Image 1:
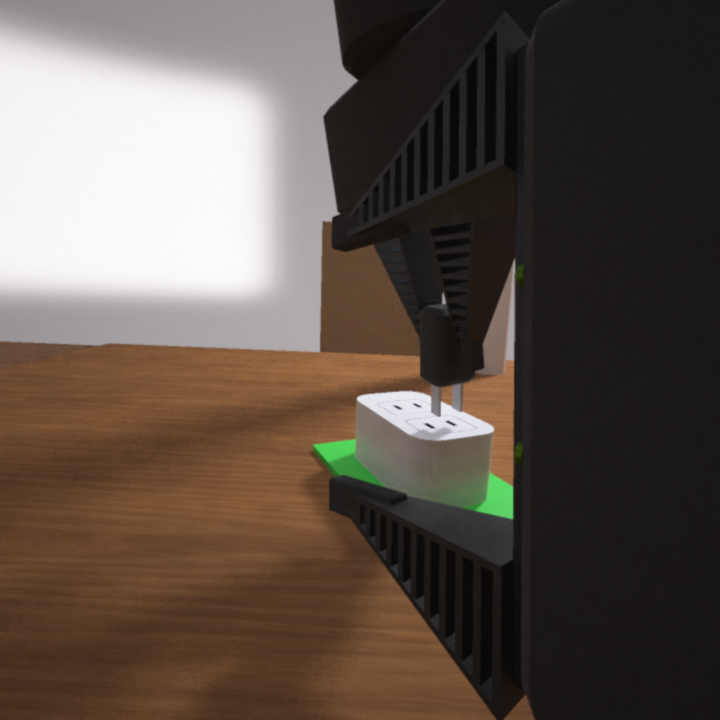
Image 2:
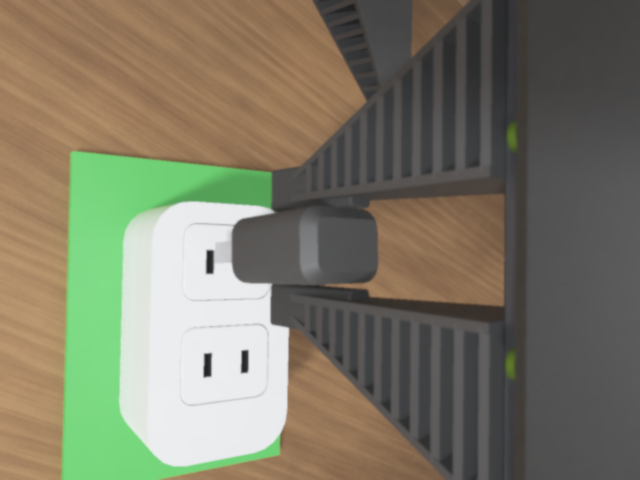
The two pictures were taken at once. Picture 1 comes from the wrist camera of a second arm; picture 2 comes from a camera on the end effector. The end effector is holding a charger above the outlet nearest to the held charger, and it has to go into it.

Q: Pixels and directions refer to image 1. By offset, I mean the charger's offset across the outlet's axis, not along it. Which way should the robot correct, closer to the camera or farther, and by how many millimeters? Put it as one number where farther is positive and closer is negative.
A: +1.8 mm
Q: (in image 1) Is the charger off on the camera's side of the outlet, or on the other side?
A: the camera's side
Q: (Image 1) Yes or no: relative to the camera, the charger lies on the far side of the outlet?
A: No
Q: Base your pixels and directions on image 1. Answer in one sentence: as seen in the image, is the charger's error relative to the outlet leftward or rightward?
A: Its error is rightward.
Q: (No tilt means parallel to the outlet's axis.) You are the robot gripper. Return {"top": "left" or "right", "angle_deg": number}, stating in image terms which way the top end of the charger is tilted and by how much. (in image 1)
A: {"top": "left", "angle_deg": 3}
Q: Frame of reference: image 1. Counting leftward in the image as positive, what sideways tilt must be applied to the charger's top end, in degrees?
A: -3°
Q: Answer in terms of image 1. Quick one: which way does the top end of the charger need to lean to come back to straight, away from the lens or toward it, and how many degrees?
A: Away from the lens, 5°
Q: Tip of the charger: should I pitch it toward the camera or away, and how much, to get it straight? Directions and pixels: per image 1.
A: Toward, 5°
